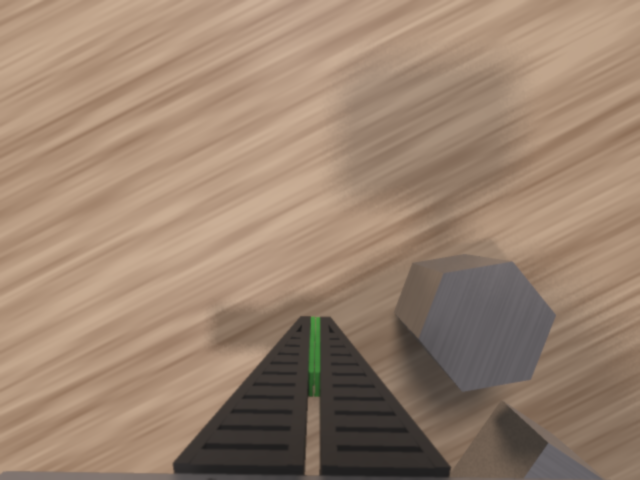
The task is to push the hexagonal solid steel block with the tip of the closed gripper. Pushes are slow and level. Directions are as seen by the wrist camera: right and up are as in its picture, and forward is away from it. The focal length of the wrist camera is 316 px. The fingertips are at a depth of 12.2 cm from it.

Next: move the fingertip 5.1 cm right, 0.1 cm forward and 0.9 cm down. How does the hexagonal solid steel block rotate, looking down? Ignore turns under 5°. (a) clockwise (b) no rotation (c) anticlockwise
c
